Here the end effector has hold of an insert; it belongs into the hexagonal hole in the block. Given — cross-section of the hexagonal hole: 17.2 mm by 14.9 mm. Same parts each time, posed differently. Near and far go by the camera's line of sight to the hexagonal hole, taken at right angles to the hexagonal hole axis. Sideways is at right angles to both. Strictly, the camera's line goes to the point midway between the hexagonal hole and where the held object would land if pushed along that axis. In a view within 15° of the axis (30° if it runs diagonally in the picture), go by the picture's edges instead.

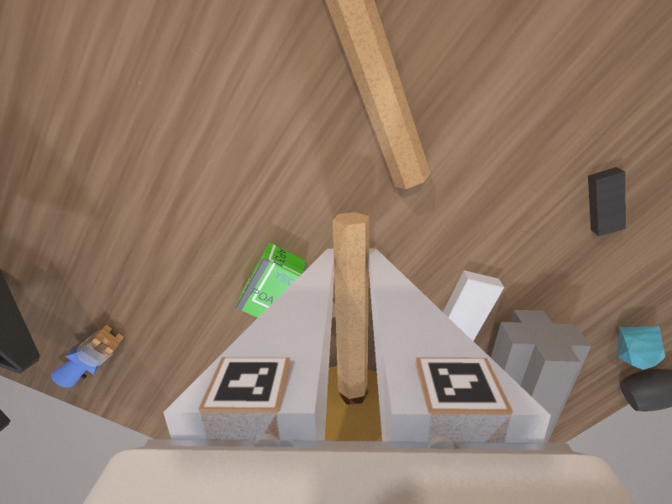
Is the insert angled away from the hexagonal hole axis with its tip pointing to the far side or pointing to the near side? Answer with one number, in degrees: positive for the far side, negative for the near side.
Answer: -4

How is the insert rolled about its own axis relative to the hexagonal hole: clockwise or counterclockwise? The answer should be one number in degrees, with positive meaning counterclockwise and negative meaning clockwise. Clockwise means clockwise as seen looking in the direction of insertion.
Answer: 16

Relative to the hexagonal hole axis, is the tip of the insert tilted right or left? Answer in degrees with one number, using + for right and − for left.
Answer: -6
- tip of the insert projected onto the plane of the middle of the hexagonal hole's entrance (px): x=354, y=395

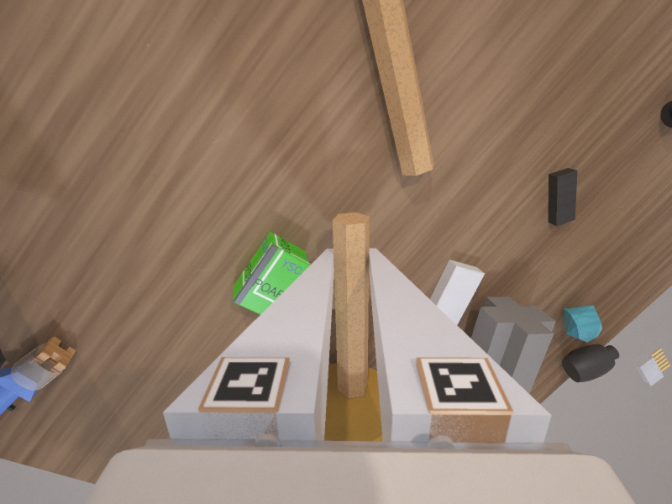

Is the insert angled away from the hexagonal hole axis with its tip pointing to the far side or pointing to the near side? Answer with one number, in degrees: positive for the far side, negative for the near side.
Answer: 0

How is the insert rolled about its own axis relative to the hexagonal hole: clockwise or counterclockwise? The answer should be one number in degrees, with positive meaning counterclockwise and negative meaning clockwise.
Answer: 0

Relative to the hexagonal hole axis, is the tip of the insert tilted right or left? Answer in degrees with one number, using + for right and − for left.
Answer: 0

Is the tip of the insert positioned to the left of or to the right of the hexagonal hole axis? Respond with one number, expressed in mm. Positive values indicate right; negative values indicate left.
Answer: 0
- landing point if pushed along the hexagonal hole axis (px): x=352, y=387

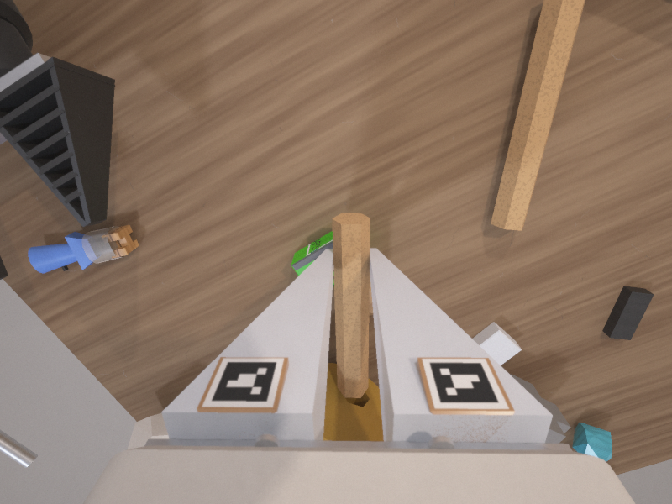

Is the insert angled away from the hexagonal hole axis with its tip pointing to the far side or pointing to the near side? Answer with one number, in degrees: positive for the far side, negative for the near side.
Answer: 9

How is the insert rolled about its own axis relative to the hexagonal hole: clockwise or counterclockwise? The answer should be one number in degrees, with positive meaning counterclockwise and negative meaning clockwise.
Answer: 0

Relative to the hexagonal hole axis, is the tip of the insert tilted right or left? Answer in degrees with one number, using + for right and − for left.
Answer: 19

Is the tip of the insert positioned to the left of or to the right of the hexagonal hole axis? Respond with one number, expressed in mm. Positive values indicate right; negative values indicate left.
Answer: -3
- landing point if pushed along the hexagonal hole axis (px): x=349, y=393

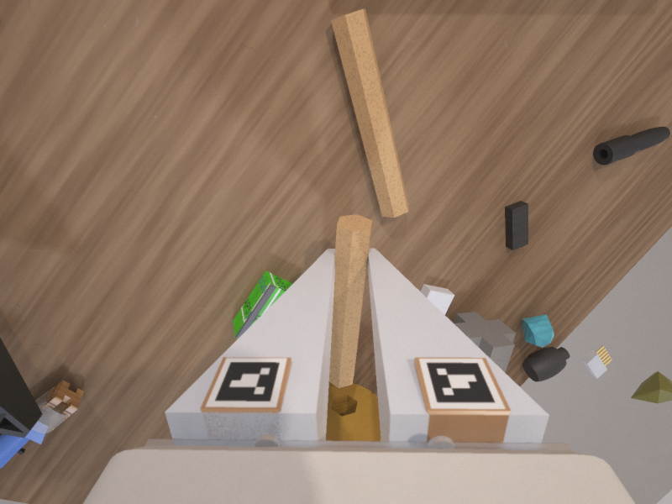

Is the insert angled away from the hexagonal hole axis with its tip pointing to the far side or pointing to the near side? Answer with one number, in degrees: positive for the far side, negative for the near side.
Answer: 7

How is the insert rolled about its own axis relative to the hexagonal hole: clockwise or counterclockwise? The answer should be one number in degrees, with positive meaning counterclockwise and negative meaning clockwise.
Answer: 2

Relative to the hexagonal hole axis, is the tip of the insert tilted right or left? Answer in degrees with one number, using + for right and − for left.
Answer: -5

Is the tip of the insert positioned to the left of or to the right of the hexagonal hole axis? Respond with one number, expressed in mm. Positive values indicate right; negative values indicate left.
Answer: -2
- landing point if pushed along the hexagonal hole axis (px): x=341, y=410

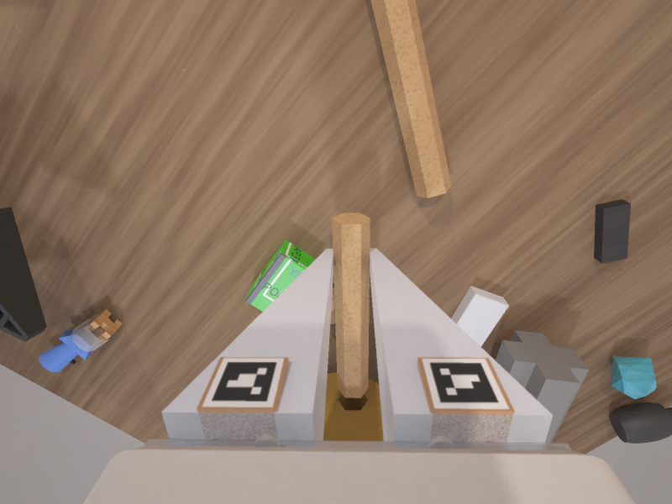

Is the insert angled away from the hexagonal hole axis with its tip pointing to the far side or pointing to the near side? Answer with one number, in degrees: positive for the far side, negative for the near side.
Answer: 0

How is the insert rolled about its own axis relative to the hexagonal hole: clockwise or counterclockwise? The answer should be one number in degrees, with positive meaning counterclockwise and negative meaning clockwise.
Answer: 0

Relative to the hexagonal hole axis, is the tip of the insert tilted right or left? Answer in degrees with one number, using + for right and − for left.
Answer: 0

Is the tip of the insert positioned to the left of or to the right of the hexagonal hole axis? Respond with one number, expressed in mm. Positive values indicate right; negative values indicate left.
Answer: 0
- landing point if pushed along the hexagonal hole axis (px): x=352, y=399

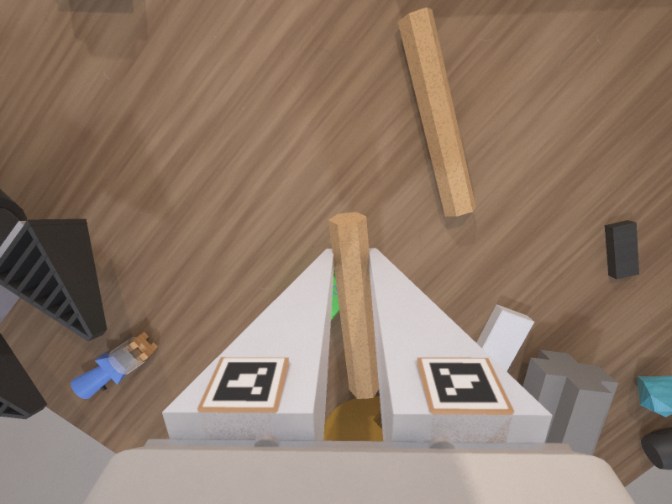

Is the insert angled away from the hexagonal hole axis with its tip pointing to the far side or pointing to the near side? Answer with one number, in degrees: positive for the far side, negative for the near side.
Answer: 10

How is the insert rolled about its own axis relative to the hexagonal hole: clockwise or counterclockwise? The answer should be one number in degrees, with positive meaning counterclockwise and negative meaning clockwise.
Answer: -1

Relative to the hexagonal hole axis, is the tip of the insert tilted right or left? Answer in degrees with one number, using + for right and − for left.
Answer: 4

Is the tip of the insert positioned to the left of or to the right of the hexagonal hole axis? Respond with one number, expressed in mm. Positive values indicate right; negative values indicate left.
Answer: -13
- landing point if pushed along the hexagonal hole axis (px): x=364, y=420

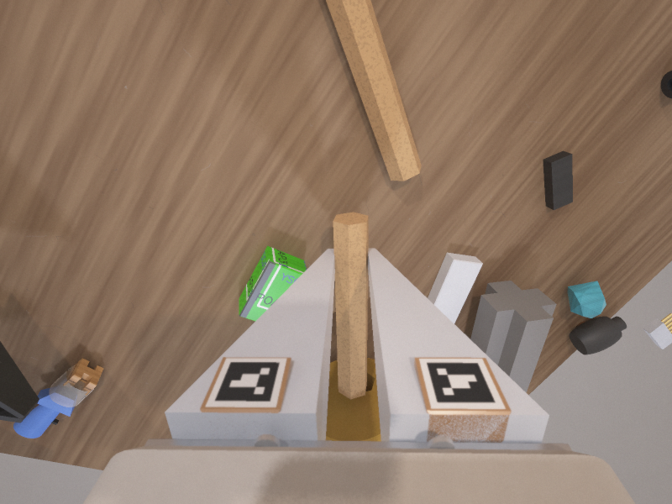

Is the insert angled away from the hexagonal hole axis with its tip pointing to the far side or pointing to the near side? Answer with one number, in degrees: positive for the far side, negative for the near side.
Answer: -5

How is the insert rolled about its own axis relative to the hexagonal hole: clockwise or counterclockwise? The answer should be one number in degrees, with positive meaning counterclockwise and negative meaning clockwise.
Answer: 8

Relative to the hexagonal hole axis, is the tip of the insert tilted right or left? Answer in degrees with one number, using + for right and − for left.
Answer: -6

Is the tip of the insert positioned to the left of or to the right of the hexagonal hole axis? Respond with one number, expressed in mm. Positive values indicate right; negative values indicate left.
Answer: -5
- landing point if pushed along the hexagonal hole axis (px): x=354, y=397
